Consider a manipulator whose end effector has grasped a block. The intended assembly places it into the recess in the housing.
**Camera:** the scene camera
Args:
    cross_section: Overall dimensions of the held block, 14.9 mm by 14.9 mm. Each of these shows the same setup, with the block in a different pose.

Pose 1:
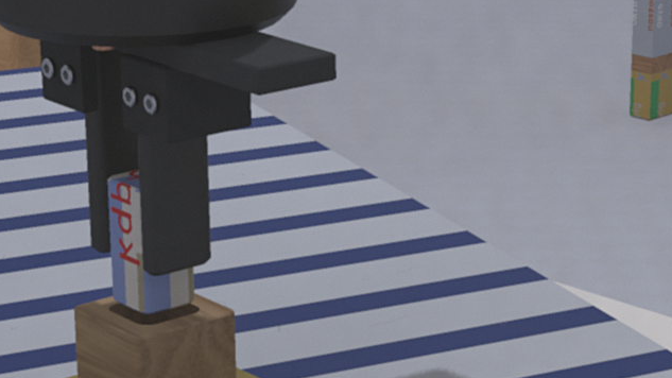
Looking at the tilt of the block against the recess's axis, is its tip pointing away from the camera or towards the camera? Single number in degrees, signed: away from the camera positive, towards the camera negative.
0
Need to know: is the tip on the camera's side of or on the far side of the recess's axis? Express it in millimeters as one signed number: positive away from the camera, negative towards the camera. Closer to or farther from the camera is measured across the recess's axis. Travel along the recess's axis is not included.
0.0
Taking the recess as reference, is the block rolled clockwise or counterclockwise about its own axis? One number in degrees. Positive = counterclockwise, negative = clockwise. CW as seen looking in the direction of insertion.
0
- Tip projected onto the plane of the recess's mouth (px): (154, 308)
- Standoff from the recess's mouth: 2.0 mm

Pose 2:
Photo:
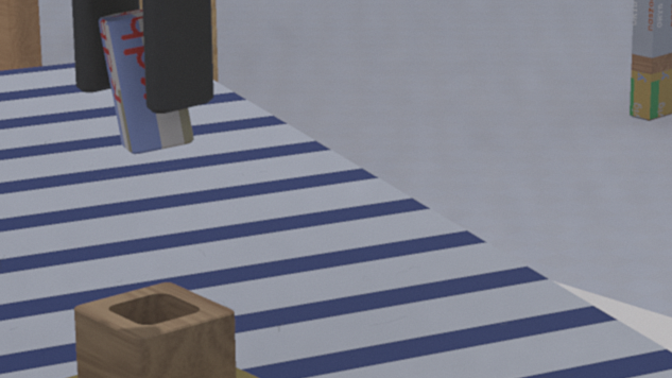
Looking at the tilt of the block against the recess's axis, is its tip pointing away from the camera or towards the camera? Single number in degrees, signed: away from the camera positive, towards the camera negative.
-6
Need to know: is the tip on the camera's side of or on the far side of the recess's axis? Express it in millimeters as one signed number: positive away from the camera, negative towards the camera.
-2.2
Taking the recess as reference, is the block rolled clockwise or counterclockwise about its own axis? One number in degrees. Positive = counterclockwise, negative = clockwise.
-24
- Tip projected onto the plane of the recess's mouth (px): (164, 311)
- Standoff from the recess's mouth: 40.7 mm
